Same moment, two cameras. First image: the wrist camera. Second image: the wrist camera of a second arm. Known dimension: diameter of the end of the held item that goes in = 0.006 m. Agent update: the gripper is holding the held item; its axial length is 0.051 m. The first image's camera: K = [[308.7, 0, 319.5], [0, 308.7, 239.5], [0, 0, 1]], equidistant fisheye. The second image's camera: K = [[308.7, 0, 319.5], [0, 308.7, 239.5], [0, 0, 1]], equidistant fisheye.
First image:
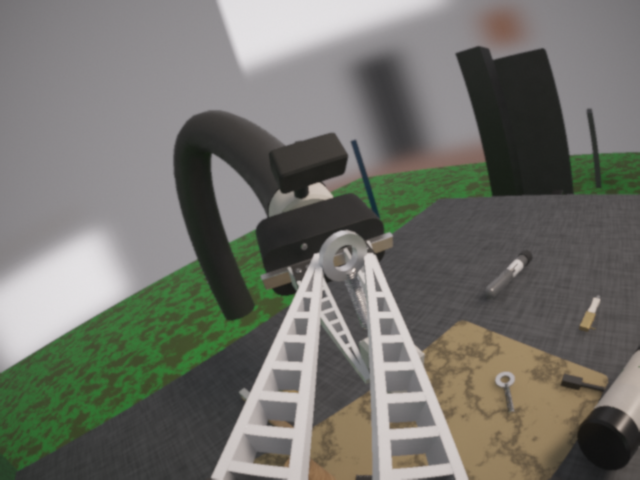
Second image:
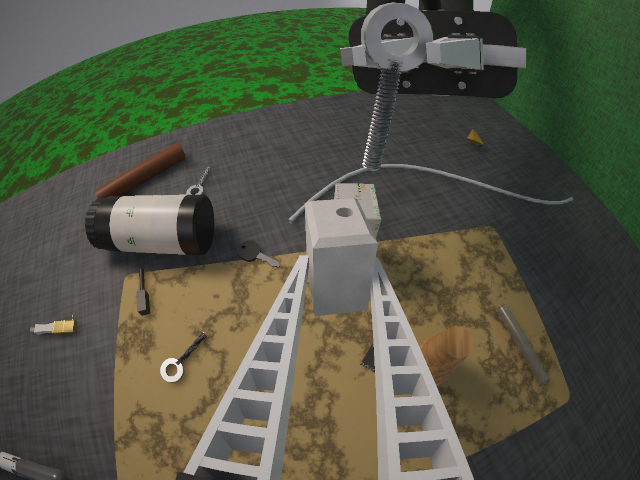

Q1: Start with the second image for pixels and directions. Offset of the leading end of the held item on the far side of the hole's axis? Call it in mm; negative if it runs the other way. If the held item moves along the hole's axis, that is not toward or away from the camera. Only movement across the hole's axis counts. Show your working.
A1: The second image: tip at (371, 166), hole at (344, 212)
The first image: tip at (367, 324), hole at (389, 351)
Let g be the gap along the axis, d the offset away from the second image's camera, and s the offset to the right in the second image
s ≈ 8.0 mm
In the second image it looks 14.9 mm out along the axis: 0.85 g + 0.53 d - 0.02 s = 14.9
In the first image it looks 13.5 mm out along the axis: 0.58 g - 0.77 d - 0.26 s = 13.5
Solving: g = 20.6 mm, d = -4.7 mm
=> -4.7
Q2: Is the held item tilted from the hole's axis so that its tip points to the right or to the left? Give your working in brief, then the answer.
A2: Tip at (371, 166)
50 mm back along its center line: (403, 7)
If it were straight, that would be at (379, 4)
The difference has a component of 23.2 px to the right
At about 3.76 px/mm, that's 23.2 / 3.76 = 6.2 mm
Its rear end leans asin(6.2 / 50) = 7° that way, so its tip points to the left
=> Left
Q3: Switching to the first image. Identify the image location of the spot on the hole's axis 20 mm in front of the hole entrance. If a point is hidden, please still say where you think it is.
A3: (387, 326)
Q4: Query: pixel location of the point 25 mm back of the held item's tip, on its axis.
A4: (354, 286)
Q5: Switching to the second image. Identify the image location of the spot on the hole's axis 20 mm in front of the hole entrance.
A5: (346, 161)
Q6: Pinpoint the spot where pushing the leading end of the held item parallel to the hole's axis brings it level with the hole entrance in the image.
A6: (366, 220)
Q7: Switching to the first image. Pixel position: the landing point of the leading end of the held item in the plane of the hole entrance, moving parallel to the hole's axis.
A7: (371, 350)
